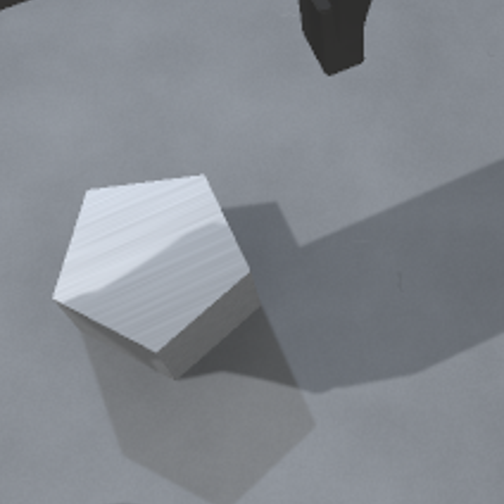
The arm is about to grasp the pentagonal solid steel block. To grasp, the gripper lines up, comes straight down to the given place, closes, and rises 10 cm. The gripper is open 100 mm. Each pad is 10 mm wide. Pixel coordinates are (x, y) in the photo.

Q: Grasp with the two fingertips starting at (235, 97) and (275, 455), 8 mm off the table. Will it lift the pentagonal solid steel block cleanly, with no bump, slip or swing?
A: No
